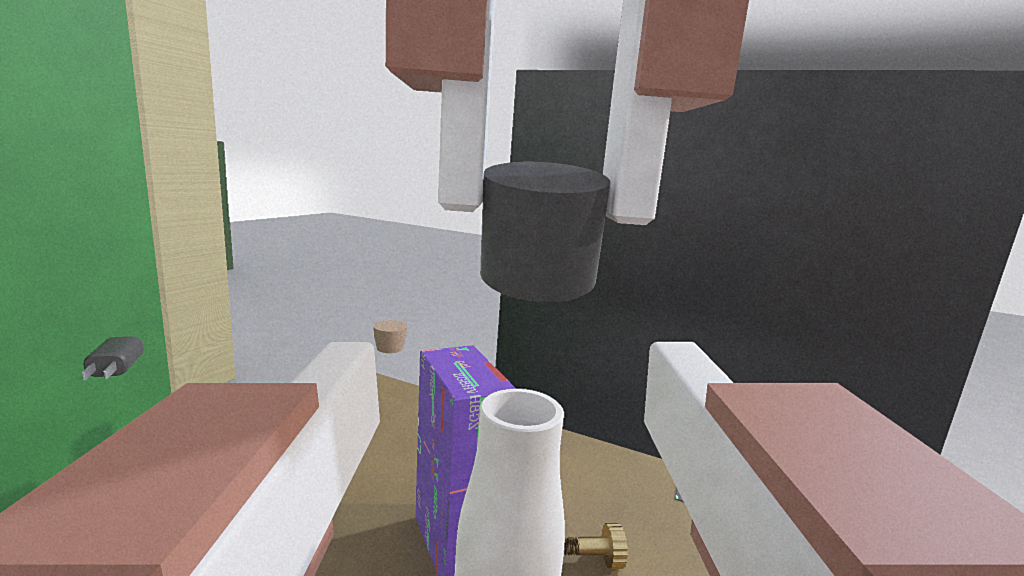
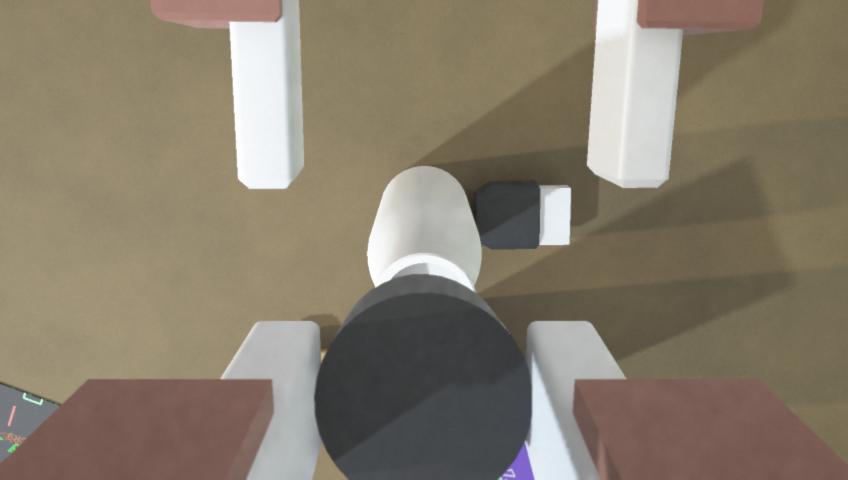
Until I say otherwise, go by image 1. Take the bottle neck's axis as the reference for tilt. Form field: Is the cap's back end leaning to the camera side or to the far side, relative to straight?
The back end leans 11° to the camera side.

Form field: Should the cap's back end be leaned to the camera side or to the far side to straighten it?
The back end should be leaned 11° to the far side.

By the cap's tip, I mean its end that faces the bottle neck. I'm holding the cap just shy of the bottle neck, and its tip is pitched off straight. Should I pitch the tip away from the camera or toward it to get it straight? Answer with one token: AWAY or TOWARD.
TOWARD

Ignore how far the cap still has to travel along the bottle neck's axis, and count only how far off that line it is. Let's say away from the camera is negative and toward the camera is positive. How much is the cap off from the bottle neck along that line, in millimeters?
+4 mm

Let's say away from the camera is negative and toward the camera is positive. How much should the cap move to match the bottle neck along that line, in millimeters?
-4 mm

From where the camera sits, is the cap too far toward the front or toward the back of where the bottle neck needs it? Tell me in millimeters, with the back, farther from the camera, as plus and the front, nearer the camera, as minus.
-4 mm

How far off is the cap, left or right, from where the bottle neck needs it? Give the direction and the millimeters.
1 mm right

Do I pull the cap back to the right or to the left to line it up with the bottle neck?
left
